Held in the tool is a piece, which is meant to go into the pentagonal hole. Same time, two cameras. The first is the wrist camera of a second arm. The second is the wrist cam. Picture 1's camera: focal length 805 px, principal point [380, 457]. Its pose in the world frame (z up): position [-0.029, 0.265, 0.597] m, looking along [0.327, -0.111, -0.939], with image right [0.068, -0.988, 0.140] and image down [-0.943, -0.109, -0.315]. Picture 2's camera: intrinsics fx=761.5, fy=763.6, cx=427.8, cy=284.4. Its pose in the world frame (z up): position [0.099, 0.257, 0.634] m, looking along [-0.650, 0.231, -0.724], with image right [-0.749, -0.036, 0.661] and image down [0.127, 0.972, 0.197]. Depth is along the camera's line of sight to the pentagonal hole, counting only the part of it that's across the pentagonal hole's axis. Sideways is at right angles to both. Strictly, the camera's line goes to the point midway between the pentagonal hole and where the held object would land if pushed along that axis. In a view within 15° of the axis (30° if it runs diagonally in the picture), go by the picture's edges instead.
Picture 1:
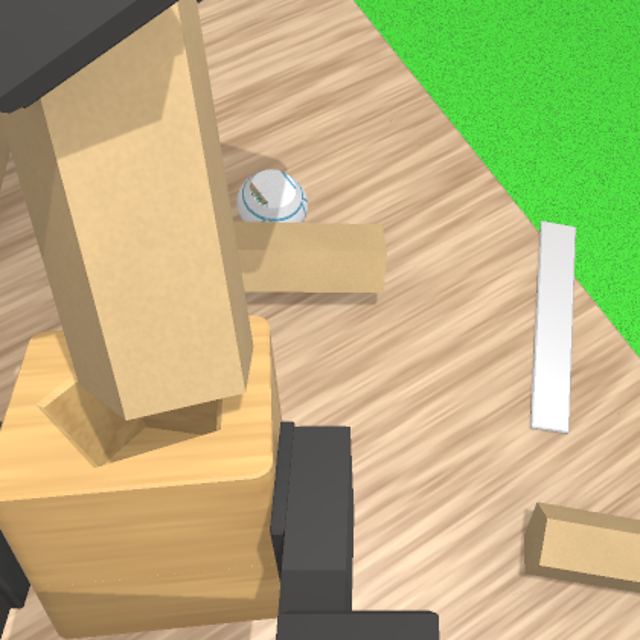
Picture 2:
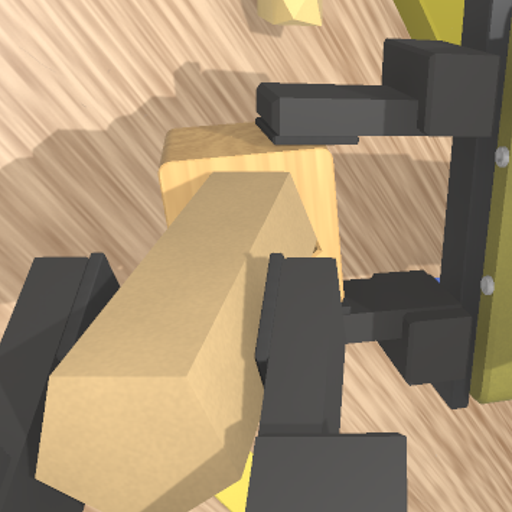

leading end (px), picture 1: [173, 375]
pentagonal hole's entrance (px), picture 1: [139, 395]
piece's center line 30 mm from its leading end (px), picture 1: [125, 159]
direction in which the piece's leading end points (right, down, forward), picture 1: [0.07, 0.85, 0.51]
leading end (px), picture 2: [256, 220]
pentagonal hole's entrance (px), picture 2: [257, 239]
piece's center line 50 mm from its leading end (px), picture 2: [194, 336]
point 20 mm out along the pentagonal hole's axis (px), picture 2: [263, 273]
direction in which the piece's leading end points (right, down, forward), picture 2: [-0.01, -0.44, 0.90]
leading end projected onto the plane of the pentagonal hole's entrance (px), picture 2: [255, 215]
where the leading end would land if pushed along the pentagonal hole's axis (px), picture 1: [178, 394]

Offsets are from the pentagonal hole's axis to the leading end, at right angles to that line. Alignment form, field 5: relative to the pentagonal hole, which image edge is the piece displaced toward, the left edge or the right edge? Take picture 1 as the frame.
Right edge

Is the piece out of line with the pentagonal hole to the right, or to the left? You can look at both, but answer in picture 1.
right

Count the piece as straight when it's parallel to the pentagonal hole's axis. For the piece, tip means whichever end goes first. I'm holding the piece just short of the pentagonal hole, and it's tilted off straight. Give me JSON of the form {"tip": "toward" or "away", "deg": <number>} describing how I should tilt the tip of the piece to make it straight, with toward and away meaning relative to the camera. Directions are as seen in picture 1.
{"tip": "away", "deg": 15}

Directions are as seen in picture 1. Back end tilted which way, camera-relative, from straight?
Away from the camera.

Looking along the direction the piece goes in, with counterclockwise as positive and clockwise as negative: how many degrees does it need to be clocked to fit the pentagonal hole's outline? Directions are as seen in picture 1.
2°

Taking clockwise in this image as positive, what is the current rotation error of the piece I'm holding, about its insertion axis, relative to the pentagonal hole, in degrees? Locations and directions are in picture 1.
+2°
